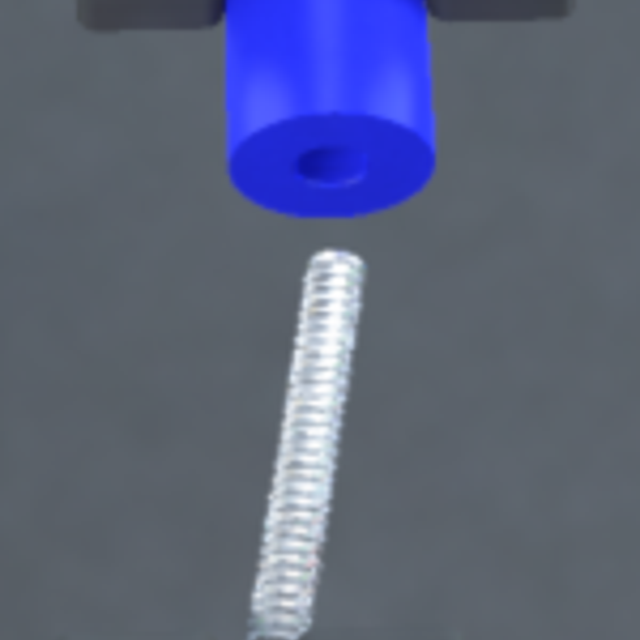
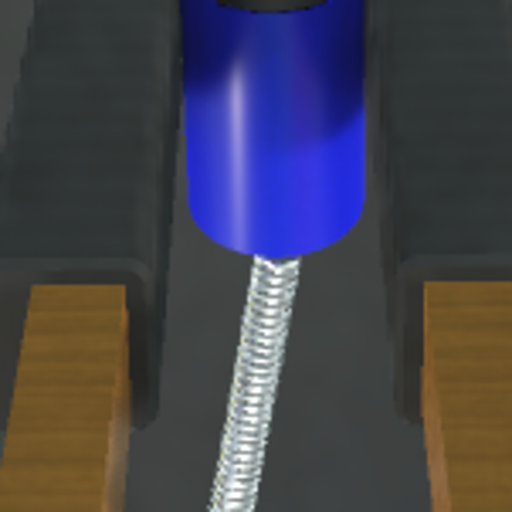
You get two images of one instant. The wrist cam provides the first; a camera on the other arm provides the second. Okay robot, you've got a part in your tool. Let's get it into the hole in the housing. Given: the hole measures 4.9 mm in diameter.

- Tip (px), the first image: [337, 266]
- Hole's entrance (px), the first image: [331, 167]
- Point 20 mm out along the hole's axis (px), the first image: [341, 435]
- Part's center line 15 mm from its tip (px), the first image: [306, 460]
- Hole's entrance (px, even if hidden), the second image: [276, 196]
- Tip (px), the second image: [279, 250]
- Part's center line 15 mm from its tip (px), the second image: [252, 395]
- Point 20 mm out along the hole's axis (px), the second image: [279, 384]
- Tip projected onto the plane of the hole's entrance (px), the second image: [278, 183]
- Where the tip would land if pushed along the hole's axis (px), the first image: [333, 178]

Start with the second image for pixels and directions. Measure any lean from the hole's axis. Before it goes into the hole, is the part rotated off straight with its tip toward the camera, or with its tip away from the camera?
It's rotated with its tip away from the camera.

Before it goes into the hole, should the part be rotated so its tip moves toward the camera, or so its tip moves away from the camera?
It should be rotated so its tip moves toward the camera.

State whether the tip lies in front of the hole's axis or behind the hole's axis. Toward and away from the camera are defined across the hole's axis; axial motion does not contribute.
Behind

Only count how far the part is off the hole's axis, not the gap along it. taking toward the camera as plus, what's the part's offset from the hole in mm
-2 mm
